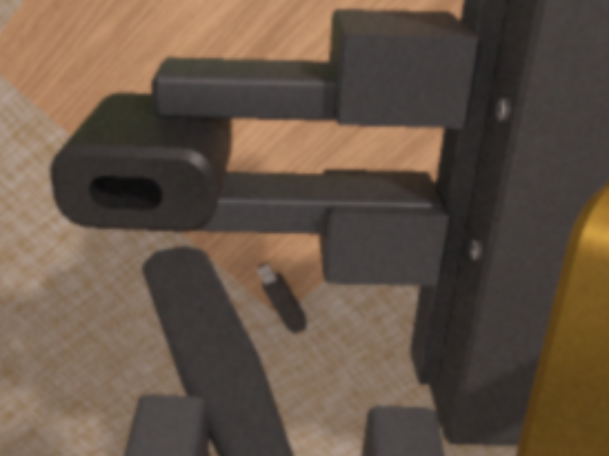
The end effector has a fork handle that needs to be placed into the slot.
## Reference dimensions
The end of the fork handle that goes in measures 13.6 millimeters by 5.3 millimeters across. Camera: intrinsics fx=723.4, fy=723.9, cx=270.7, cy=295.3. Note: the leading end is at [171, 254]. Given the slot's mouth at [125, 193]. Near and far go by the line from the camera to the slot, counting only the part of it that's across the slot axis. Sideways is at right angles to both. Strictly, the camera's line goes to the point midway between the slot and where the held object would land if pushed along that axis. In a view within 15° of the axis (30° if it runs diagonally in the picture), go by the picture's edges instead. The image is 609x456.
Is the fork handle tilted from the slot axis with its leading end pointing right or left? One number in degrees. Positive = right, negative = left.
-20

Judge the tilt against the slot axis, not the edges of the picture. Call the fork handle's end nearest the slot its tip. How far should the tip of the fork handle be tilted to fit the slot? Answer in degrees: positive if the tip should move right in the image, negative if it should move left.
+20°

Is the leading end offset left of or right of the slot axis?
Right
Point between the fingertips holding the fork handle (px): [285, 435]
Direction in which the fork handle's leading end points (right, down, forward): [-0.31, -0.52, 0.79]
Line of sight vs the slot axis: 27 degrees
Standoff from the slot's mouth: 13.1 mm
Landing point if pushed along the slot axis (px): [181, 226]
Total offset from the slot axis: 13.8 mm
